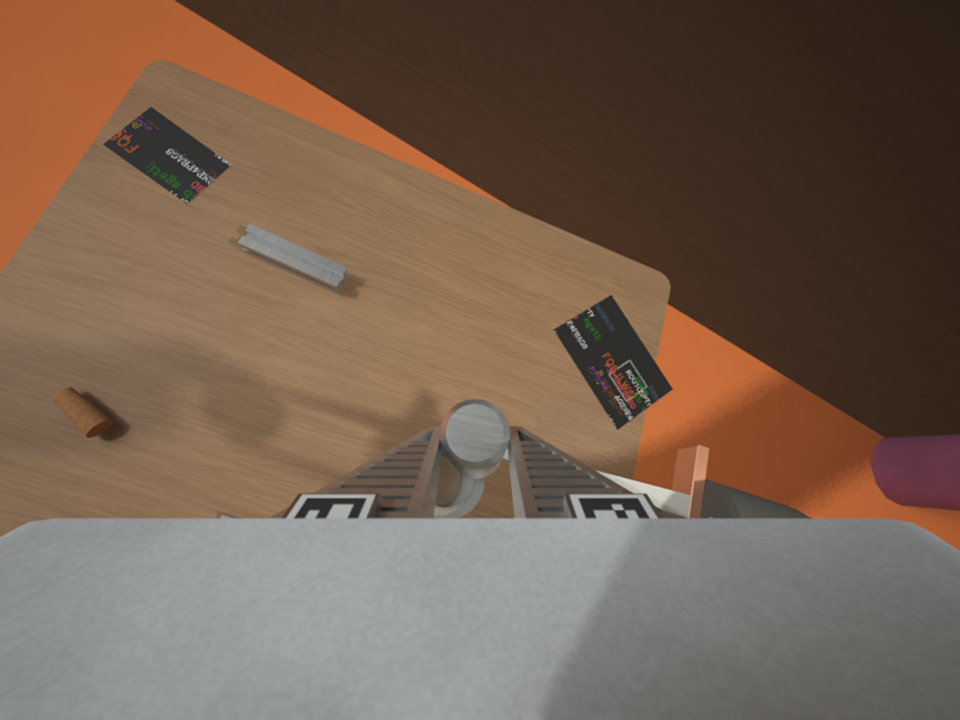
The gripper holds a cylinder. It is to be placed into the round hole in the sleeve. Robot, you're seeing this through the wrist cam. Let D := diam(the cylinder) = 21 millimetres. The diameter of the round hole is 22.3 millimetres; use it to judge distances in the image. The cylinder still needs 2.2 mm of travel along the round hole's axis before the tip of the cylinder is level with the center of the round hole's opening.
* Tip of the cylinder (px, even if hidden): (476, 452)
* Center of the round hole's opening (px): (447, 478)
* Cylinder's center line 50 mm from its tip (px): (475, 435)
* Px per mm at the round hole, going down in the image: 2.6
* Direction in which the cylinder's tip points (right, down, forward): [0.00, 0.31, 0.95]
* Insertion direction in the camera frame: [-0.24, 0.28, 0.93]
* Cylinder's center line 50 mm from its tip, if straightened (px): (513, 440)
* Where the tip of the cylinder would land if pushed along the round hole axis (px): (475, 453)
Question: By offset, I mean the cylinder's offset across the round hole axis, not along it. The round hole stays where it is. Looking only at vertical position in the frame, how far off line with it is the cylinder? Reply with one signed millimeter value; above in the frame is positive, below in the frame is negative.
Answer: +10.3 mm
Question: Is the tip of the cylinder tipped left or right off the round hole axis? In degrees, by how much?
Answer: Right, 14°
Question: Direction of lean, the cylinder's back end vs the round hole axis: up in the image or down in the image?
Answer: Up
